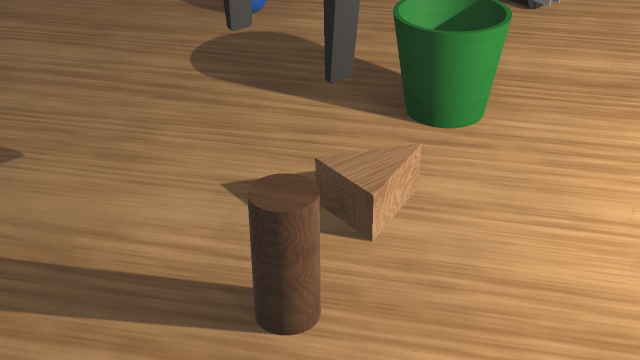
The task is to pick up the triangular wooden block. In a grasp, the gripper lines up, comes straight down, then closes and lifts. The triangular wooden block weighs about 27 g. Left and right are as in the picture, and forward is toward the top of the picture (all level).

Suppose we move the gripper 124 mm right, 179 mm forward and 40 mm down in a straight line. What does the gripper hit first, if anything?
The cup
